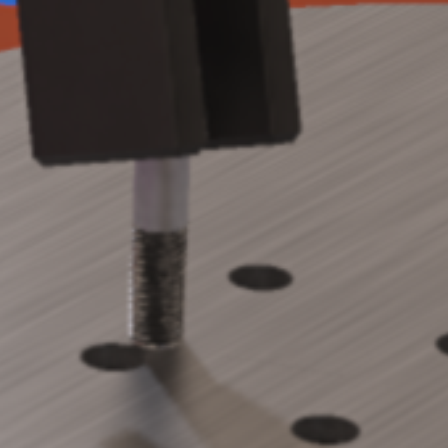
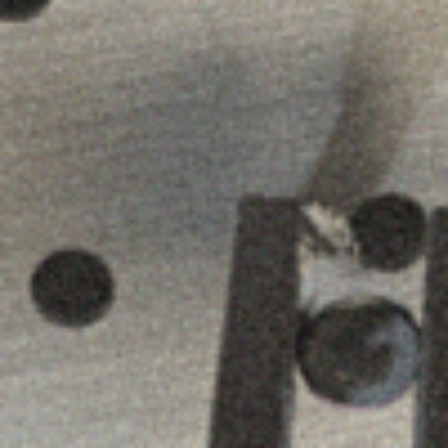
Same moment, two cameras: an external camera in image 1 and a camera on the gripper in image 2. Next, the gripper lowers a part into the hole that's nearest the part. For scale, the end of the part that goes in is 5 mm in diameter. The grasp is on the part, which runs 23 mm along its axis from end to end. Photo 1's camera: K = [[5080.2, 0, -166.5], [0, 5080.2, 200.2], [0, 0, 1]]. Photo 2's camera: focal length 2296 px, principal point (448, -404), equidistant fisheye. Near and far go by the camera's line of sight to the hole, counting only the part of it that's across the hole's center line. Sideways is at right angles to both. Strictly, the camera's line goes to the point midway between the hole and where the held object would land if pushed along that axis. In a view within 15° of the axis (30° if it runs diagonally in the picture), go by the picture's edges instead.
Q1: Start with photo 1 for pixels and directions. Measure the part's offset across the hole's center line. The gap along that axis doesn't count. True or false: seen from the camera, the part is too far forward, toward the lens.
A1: False

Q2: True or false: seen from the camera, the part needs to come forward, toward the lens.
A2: True

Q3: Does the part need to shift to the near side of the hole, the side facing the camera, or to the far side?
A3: near

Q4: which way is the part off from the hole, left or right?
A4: right
